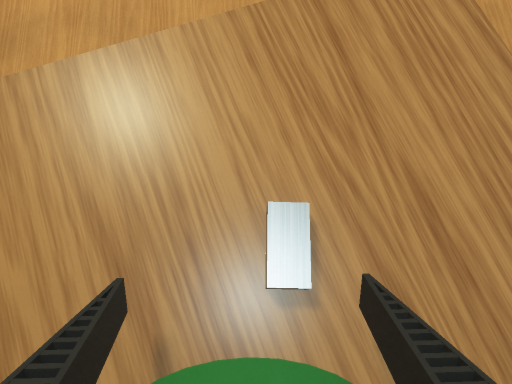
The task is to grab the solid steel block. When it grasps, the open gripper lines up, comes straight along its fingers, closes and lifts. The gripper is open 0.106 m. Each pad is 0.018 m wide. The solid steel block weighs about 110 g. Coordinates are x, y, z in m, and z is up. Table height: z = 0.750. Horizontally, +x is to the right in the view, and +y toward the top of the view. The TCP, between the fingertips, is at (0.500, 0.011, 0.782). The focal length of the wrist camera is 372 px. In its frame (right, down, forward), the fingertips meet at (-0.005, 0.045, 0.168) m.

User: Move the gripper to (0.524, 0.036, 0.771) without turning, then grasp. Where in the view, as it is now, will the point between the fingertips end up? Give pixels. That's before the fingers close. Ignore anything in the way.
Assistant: (293, 240)

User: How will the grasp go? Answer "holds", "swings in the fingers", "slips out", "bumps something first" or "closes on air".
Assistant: closes on air
